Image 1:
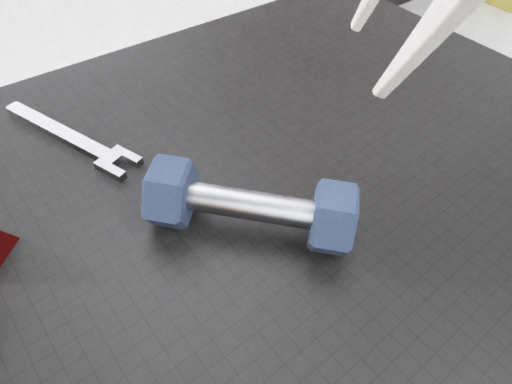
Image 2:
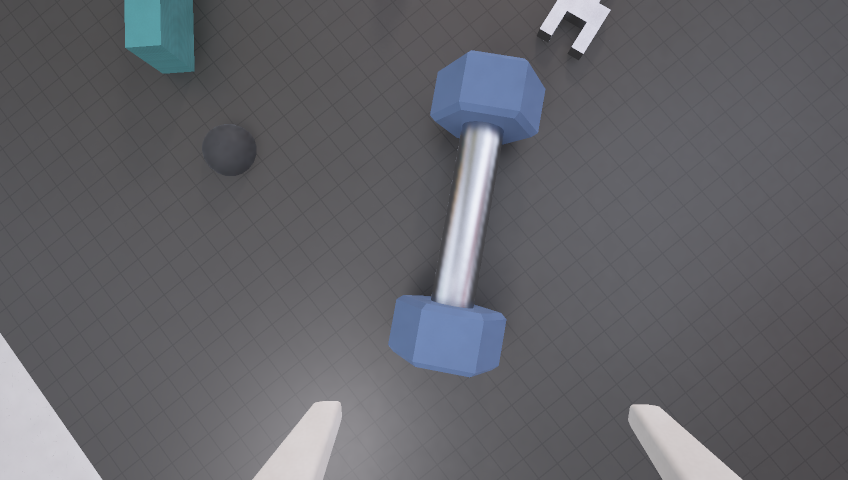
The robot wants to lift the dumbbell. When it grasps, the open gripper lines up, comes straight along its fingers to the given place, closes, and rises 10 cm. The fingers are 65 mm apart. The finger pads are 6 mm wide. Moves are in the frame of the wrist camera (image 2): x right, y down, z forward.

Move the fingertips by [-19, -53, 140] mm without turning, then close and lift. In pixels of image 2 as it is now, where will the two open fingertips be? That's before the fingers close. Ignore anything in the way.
[357, 216] and [472, 215]

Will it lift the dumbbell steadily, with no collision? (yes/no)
no

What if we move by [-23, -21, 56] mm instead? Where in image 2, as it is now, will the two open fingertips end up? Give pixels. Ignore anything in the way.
[308, 290] and [486, 290]

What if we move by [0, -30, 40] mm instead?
[366, 267] and [566, 267]
